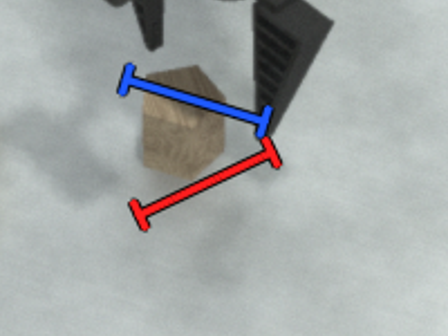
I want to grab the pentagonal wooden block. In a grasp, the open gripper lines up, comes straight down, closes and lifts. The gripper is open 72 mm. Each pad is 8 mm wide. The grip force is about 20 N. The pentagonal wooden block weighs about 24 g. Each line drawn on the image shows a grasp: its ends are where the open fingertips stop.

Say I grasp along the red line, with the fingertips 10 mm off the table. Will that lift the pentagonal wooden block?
No
